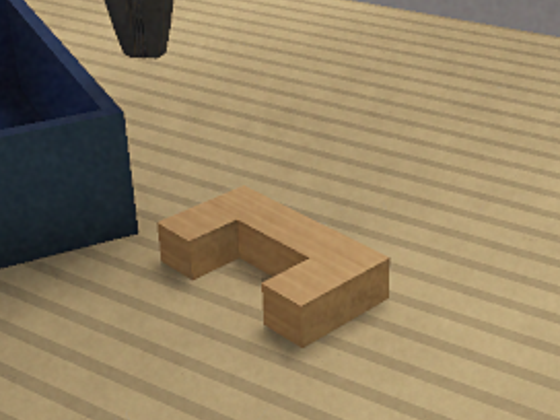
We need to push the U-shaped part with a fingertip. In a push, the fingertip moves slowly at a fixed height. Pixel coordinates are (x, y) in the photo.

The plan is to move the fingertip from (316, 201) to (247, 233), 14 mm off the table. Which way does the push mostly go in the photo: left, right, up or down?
left

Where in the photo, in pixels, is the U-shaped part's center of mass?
(277, 255)

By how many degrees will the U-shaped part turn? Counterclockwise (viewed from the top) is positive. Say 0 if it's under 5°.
26
